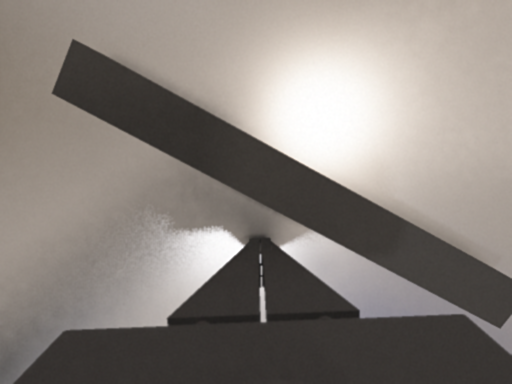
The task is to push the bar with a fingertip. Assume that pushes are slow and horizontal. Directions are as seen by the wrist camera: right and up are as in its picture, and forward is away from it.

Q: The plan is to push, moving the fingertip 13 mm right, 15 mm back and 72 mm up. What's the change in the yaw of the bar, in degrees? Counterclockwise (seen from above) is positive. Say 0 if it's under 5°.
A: -19

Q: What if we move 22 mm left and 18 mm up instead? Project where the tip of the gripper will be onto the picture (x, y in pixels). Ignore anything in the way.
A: [220, 218]

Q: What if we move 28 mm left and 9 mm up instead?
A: [209, 234]
